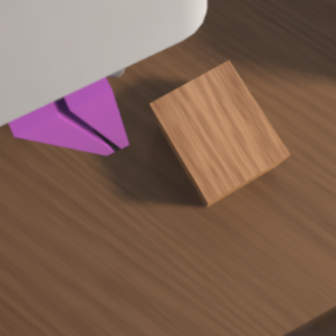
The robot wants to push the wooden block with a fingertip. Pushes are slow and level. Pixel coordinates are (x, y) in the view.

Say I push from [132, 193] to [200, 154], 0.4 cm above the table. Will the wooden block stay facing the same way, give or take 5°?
Yes.
